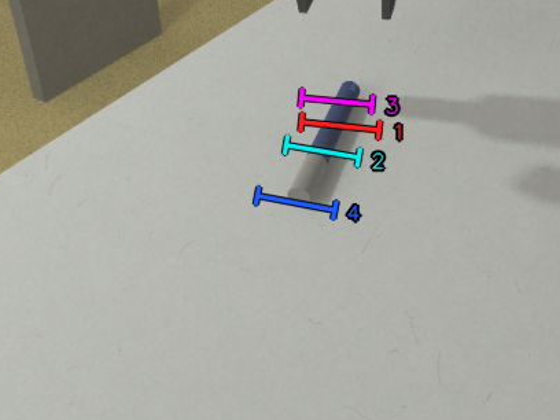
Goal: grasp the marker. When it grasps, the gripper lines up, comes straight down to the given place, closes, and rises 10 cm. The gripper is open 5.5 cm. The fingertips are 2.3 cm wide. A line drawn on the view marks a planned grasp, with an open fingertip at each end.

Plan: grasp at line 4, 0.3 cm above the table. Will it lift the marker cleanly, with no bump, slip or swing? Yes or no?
Yes
